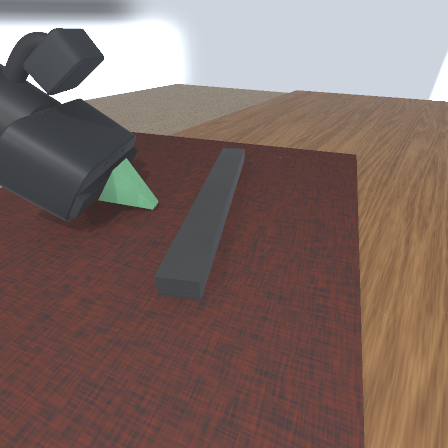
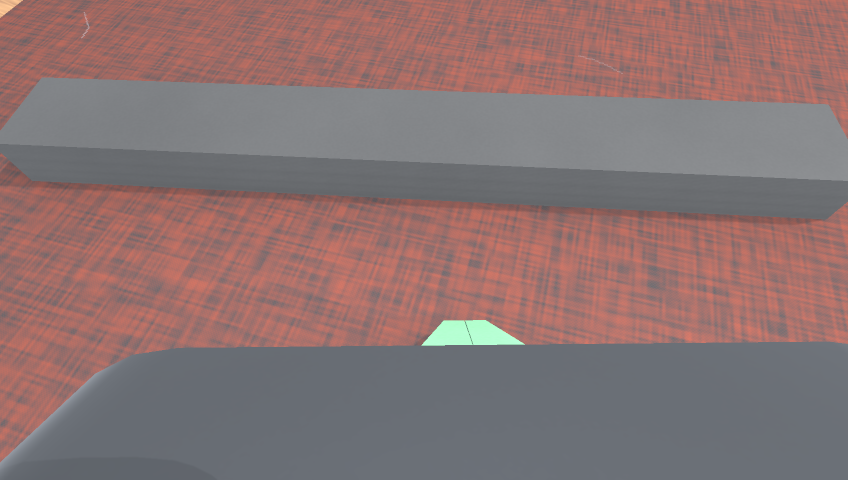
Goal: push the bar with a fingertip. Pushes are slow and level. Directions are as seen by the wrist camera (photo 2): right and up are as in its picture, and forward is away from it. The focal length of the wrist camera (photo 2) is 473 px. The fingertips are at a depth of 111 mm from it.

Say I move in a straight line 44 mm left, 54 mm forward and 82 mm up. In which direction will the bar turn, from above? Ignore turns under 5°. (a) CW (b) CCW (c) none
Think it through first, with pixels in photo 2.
The push goes from (464, 328) to (326, 64).
In photo 2, it goes mostly up.
The center of mass is at (411, 144). Projected to the push's height, it's at (412, 152).
The push's line passes left of the center of mass.
Pushing up, left of the center of mass, turns it clockwise.
Answer: a
